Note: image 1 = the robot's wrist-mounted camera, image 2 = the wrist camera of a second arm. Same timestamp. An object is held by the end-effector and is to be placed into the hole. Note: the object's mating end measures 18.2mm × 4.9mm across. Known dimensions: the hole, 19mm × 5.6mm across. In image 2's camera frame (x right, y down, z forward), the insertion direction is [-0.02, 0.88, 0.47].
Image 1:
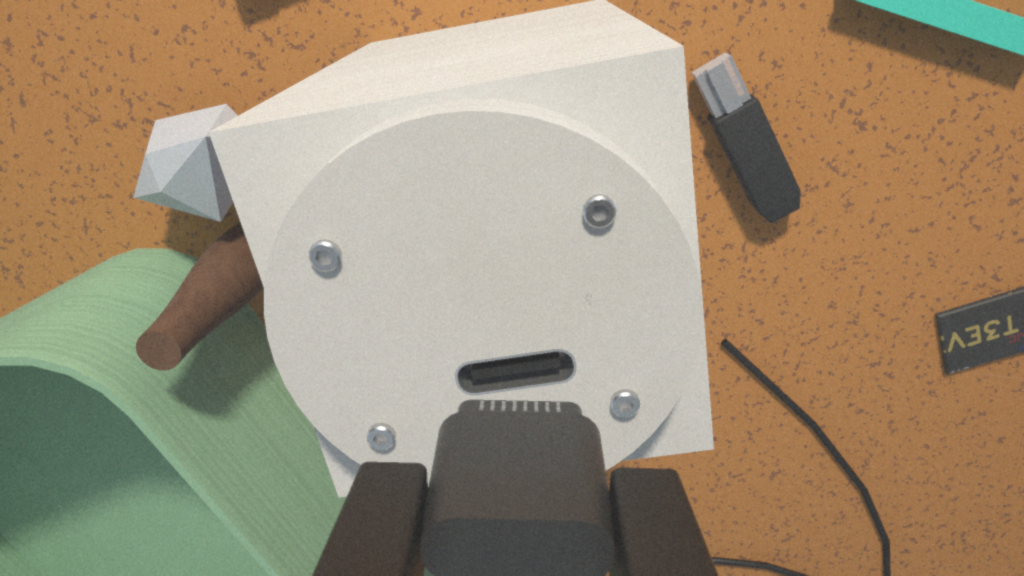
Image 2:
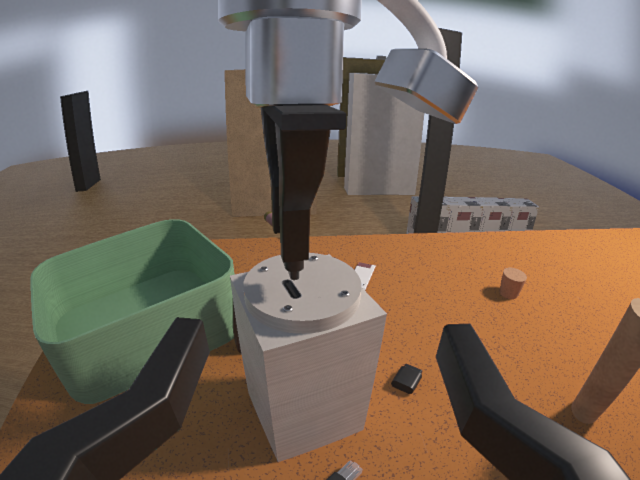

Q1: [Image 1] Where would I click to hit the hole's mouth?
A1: (515, 372)

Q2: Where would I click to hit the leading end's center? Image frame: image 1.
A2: (519, 413)

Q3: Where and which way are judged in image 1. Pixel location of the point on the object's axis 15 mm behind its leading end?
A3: (518, 482)

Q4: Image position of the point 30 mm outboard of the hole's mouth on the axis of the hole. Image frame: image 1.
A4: (511, 500)

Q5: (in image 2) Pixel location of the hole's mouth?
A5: (291, 288)

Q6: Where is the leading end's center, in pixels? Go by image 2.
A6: (292, 271)

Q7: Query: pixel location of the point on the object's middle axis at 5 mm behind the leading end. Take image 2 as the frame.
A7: (292, 263)

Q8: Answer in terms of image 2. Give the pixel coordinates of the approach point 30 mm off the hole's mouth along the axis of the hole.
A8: (290, 241)

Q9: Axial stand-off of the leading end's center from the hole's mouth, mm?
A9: 12.3 mm

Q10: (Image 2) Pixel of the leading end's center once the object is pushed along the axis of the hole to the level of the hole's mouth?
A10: (292, 289)

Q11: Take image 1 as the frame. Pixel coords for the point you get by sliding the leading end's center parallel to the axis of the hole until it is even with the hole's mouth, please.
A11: (520, 369)

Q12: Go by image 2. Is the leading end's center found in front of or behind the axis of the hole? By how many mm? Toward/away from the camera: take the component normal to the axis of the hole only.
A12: 0.7 mm in front

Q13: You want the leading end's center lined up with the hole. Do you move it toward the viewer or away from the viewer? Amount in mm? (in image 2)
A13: 0.7 mm away

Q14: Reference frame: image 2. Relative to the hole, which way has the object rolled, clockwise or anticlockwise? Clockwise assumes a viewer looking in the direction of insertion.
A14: Clockwise

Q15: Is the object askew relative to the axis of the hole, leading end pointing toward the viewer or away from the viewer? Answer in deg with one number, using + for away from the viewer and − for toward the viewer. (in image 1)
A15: 0

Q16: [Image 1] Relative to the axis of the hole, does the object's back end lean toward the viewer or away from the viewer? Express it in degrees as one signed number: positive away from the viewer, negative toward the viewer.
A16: 0

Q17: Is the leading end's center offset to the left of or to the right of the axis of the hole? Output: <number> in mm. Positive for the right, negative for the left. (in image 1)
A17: 0.8
